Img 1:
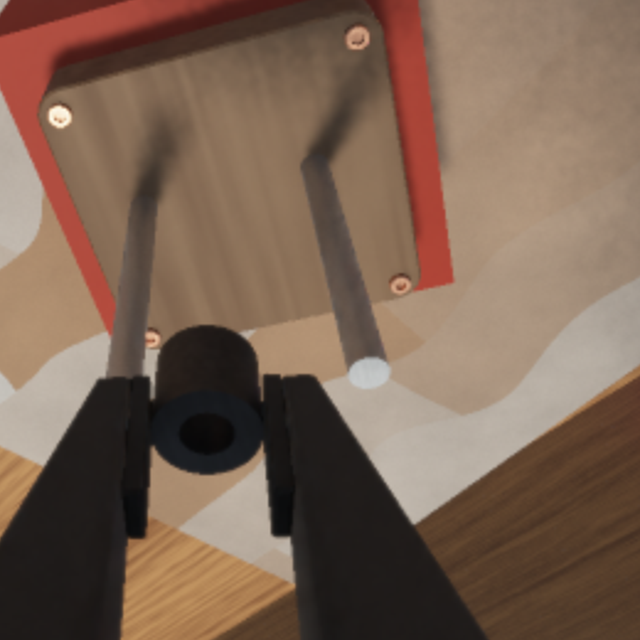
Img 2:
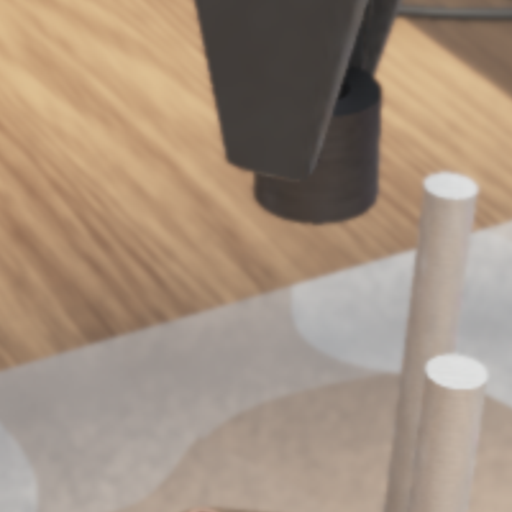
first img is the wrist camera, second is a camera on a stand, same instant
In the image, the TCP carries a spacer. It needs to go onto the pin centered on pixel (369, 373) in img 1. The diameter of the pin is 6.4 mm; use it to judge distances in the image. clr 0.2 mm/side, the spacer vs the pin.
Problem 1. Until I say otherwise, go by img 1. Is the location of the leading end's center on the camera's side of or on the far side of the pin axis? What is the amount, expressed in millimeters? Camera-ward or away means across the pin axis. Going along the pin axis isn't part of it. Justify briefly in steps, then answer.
Img 1: leading end at (207, 364), pin at (369, 373)
Img 2: leading end at (315, 195), pin at (450, 186)
Let g be the gap along the axis, d the offset away from img 1's camera, and s the offset to the right in img 1
s ≈ -22.6 mm
In img 1 it looks -5.8 mm out along the axis: 0.7 g + 0.7 d + 0.09 s = -5.8
In img 2 it looks -14.5 mm across the axis (right is positive): 1.0 d + 0.02 s = -14.5
Solving: g = 8.7 mm, d = -14.0 mm
Final answer: 14.0 mm to the camera's side
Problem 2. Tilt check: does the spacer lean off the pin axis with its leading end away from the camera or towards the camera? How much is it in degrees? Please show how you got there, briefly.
If it were straight, the spacer would be seen about 43° from end-on
It's seen about 39° from end-on
Its tail end leans 43 - 39 = 4° towards the camera, so its leading end points away from the camera
Final answer: 4° away
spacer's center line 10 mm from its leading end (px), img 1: (207, 416)
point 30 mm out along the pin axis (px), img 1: (415, 549)
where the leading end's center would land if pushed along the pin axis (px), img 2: (308, 263)
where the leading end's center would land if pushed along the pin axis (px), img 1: (206, 322)
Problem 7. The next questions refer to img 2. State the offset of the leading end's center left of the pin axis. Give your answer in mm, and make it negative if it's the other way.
15.2
